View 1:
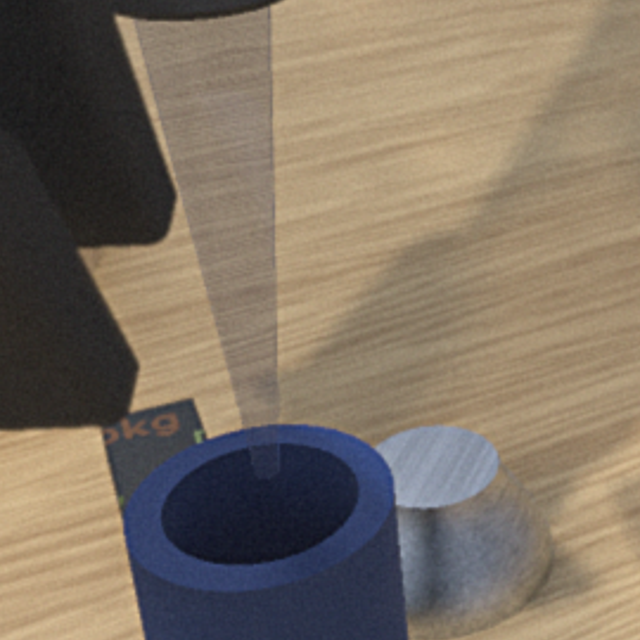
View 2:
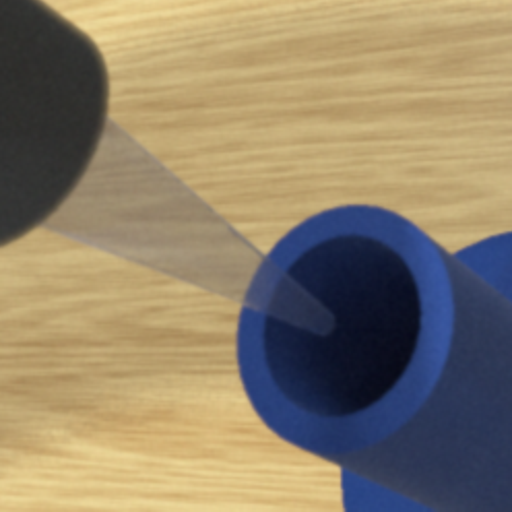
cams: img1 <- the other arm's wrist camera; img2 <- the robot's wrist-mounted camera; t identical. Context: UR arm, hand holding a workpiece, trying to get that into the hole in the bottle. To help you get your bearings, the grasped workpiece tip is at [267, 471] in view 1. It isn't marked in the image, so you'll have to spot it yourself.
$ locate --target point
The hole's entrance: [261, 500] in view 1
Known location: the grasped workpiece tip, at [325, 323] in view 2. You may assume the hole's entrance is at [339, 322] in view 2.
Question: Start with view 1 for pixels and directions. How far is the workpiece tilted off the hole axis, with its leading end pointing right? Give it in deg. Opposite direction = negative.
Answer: 0

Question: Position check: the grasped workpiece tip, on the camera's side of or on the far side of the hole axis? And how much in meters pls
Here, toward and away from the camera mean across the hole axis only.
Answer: Camera's side, 0.0012 m

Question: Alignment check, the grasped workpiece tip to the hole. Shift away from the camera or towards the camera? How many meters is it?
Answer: Away, 0.0012 m

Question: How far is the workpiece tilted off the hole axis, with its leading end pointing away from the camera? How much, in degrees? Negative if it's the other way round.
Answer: 0

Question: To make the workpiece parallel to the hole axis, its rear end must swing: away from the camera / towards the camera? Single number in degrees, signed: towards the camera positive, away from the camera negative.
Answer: 0

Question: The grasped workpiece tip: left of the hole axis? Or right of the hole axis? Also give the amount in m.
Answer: Right, 0.0010 m
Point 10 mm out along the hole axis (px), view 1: [249, 416]
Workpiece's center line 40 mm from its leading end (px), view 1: [213, 87]
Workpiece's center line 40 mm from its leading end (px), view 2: [88, 179]
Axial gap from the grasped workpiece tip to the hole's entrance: 0.0042 m
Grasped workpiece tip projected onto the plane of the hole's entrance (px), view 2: [344, 335]
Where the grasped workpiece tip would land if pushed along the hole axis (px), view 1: [272, 506]

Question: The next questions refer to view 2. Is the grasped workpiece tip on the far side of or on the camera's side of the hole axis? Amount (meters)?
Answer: Camera's side, 0.0012 m
